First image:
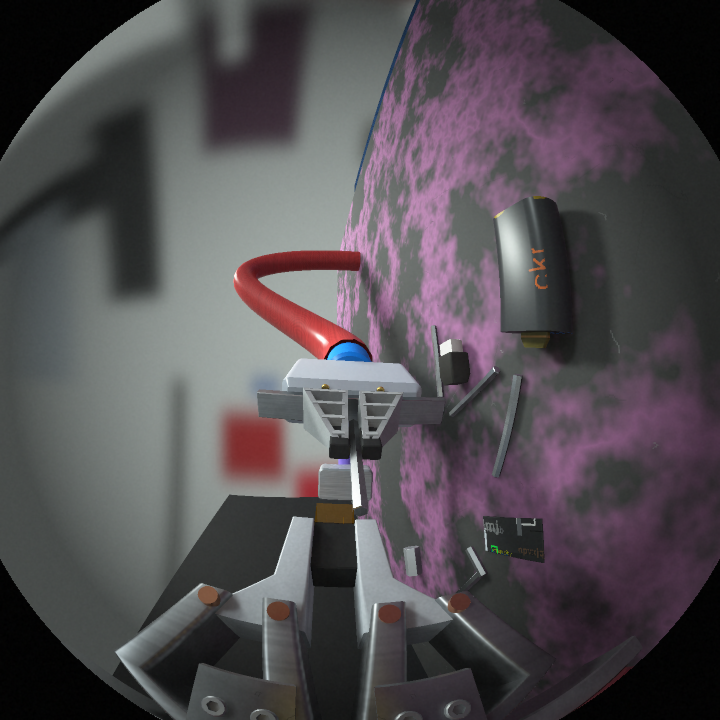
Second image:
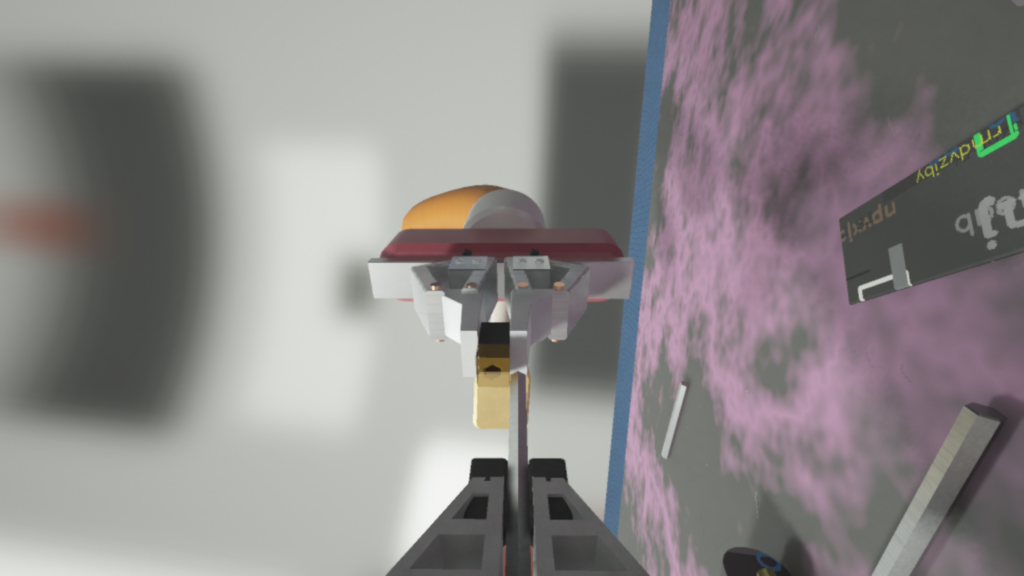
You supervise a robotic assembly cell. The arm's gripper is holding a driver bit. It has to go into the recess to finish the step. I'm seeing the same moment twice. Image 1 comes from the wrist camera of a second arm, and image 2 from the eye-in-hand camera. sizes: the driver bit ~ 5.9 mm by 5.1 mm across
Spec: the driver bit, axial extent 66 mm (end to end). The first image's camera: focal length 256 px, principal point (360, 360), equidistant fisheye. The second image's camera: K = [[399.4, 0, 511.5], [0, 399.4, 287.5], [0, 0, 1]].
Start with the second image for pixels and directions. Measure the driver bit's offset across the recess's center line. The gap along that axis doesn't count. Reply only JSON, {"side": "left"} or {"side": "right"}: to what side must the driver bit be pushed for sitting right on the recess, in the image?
{"side": "left"}
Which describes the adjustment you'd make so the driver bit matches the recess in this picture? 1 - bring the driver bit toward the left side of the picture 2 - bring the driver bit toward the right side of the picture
1
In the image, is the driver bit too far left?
No
